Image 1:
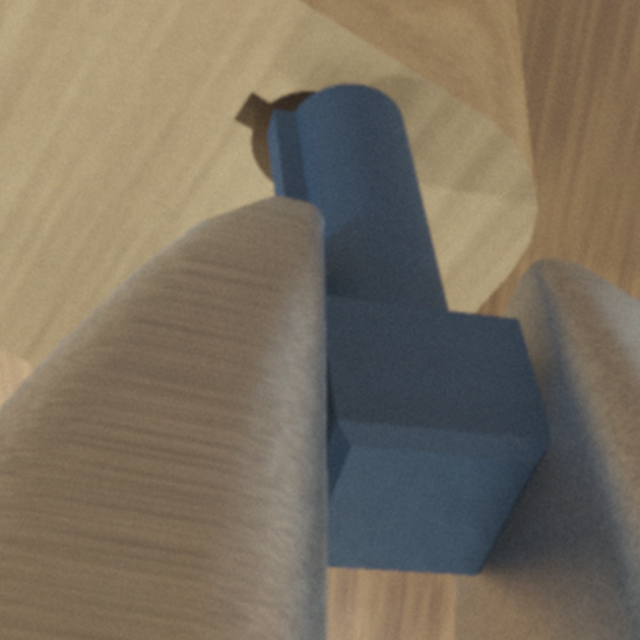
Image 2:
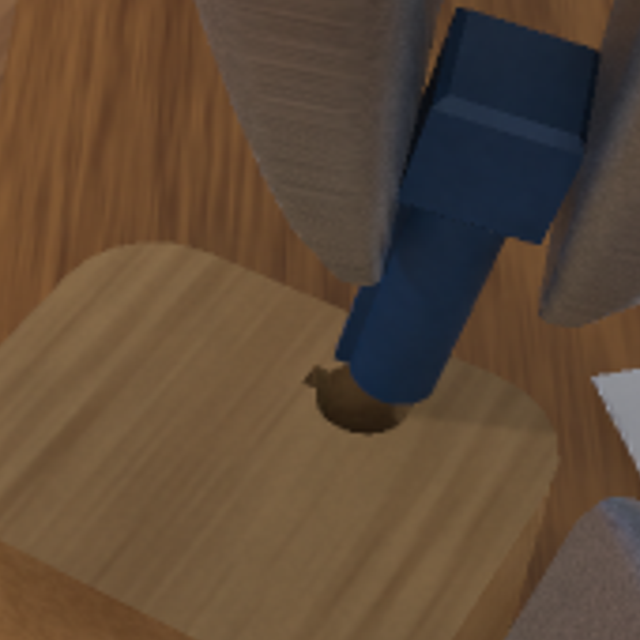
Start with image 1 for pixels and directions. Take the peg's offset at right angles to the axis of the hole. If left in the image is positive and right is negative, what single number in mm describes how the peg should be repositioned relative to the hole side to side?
+2.8 mm

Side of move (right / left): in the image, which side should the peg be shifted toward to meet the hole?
Left

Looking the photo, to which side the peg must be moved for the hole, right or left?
Left

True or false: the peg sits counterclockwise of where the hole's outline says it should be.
True.

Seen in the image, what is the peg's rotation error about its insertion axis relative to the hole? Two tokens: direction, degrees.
anticlockwise 18

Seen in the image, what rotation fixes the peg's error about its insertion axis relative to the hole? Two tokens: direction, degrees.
clockwise 18

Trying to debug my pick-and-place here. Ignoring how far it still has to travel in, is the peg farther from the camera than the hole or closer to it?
Closer

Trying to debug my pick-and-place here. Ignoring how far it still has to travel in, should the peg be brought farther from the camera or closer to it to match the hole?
Farther

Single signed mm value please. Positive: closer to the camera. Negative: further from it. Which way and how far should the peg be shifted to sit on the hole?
-2.7

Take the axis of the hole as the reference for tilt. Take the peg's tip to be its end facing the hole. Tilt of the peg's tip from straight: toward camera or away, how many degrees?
Toward, 4°

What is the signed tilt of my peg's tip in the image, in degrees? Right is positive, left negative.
-10°

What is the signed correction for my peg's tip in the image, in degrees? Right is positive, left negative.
10°

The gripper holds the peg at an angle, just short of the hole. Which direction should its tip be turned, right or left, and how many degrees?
Right, 10 degrees
